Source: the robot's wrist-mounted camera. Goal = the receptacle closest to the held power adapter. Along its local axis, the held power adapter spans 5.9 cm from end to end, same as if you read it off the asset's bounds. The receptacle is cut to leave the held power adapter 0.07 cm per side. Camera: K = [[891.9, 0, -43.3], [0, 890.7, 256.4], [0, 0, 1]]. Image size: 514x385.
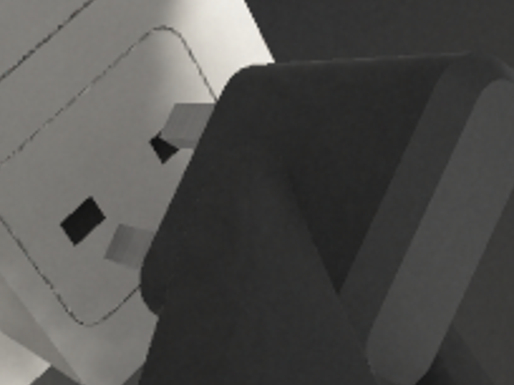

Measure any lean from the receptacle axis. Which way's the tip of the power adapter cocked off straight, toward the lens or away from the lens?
Away
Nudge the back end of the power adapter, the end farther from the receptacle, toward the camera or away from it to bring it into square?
Away from it
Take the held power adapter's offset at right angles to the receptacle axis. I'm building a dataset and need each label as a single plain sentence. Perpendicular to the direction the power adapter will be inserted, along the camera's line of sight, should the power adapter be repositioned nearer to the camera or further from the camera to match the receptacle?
It should be repositioned further from the camera.
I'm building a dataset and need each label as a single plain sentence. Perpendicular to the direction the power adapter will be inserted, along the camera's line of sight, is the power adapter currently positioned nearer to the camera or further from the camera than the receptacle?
It is positioned nearer to the camera.
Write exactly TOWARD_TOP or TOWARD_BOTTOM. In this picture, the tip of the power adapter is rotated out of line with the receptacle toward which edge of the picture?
TOWARD_BOTTOM
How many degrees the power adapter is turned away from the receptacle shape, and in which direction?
25° counterclockwise
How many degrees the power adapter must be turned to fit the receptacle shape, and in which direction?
25° clockwise
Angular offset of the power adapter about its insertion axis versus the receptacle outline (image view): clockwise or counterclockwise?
counterclockwise
